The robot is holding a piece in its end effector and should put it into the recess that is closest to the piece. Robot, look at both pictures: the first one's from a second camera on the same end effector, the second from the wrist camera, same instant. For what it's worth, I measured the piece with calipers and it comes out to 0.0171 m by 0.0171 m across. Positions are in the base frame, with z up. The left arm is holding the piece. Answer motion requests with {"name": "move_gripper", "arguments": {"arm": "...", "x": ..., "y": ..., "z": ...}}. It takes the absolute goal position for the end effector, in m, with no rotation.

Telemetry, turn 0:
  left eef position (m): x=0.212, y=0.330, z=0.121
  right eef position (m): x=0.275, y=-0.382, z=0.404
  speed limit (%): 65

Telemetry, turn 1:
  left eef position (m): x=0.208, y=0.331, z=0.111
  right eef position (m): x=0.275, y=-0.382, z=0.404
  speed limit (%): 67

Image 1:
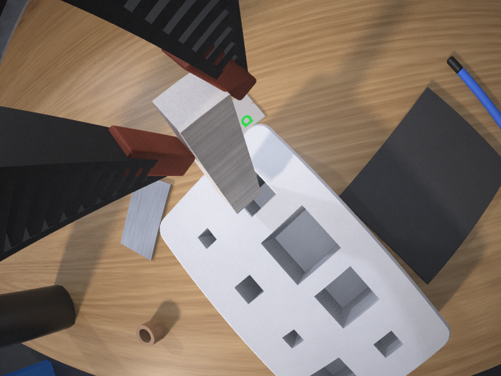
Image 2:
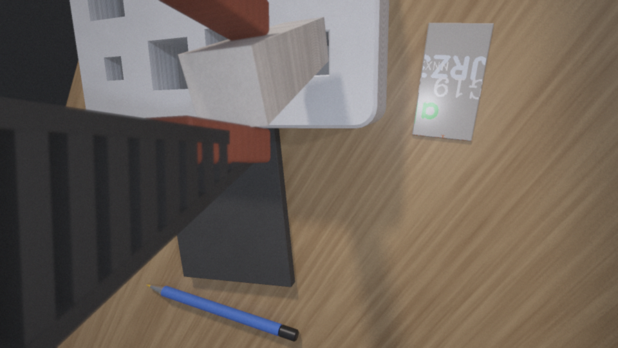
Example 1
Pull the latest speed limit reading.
67%
